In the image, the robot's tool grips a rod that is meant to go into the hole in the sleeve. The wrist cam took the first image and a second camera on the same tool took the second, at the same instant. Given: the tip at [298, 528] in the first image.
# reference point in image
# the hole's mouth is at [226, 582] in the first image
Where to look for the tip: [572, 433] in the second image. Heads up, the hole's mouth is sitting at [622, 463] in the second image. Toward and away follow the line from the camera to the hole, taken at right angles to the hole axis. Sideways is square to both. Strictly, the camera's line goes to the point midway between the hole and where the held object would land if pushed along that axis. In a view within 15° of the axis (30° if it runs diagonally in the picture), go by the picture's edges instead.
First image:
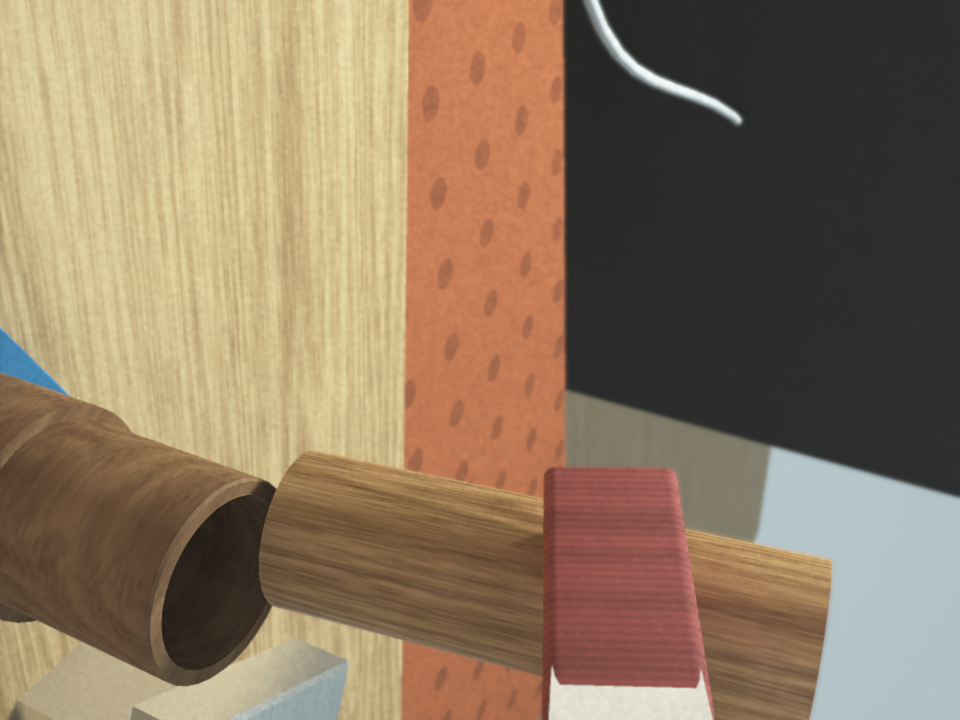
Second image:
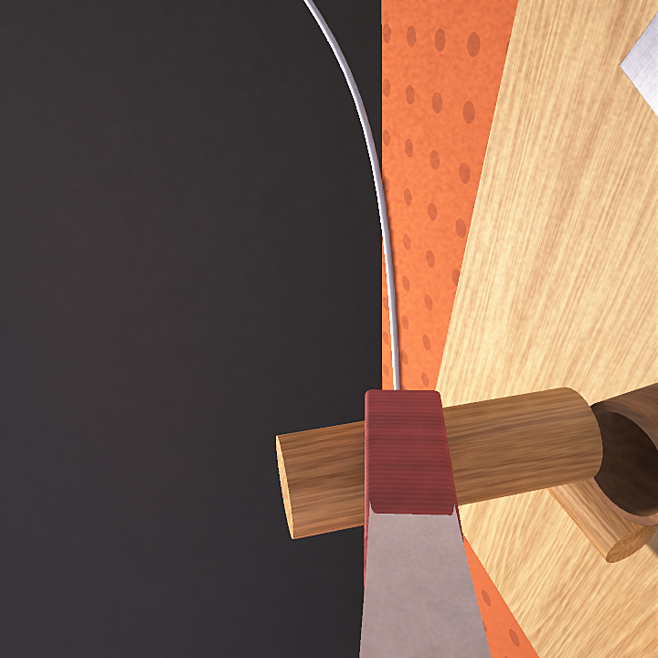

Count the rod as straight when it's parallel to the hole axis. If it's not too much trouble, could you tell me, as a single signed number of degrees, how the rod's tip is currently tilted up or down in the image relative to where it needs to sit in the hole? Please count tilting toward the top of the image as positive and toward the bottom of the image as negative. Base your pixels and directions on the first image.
-7°
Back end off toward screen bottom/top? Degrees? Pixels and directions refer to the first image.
Toward screen top, 7°
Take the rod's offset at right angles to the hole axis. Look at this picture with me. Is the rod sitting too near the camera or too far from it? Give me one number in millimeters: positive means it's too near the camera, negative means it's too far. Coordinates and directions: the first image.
-7 mm
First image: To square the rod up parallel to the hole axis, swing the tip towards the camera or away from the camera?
away
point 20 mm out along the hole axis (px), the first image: [349, 633]
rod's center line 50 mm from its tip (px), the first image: [645, 610]
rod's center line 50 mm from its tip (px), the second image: [376, 469]
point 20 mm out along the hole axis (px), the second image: [550, 490]
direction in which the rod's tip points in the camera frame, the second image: [0.97, -0.14, 0.18]
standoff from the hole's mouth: 3 mm
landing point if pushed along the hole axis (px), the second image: [582, 429]
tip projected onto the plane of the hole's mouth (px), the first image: [282, 522]
